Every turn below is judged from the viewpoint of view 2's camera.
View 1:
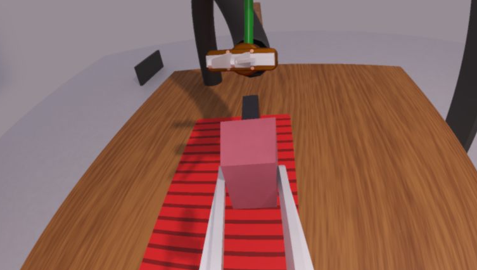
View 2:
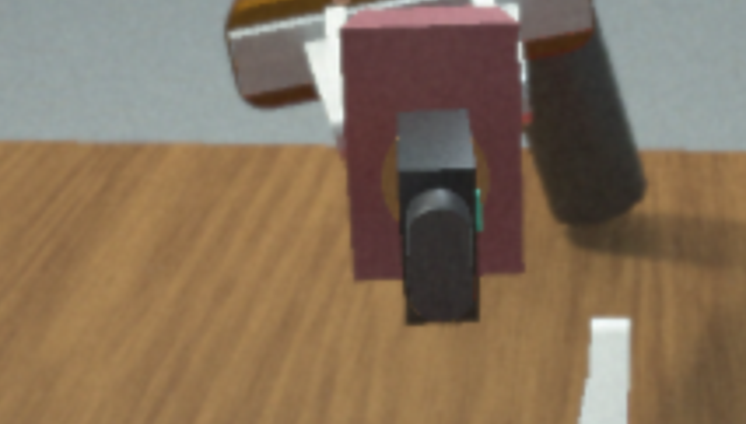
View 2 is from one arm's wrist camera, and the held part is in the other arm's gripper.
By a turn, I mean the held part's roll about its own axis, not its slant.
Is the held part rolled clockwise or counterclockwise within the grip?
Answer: Clockwise
